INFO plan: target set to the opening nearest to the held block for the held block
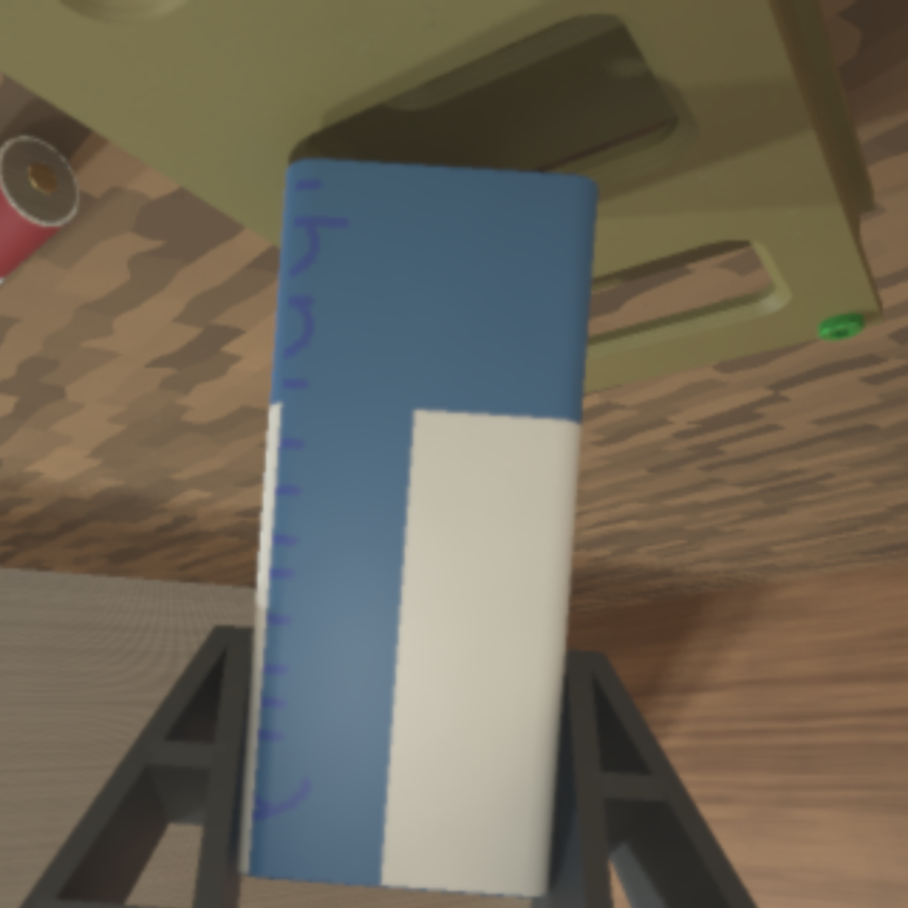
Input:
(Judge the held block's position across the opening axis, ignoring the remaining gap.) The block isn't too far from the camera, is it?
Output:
Yes, it is.
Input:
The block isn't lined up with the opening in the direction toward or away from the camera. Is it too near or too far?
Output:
Too far
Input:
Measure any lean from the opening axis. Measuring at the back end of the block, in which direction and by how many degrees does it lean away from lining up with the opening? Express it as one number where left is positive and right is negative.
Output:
+6.7°
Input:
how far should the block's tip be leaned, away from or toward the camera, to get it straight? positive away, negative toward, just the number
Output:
+3.2°
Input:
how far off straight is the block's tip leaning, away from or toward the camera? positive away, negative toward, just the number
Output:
-3.2°
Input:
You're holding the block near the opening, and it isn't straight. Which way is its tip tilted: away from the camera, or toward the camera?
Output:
toward
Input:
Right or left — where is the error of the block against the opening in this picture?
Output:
Left
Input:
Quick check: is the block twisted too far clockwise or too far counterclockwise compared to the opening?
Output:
clockwise
